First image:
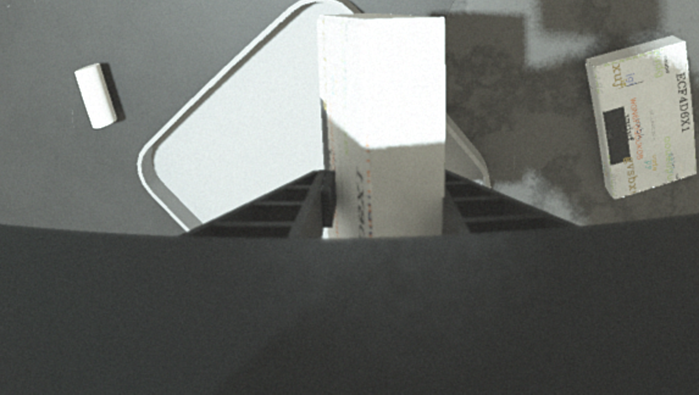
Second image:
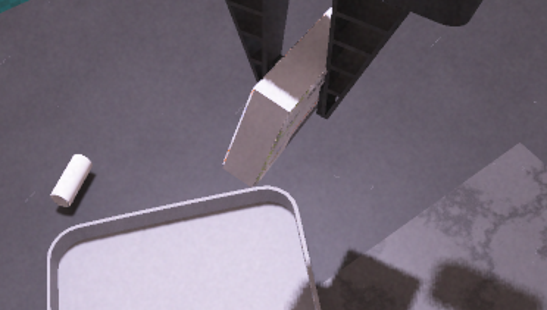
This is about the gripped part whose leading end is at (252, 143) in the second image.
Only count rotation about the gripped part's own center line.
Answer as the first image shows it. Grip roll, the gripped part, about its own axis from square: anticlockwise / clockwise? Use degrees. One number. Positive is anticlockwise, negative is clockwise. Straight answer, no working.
15
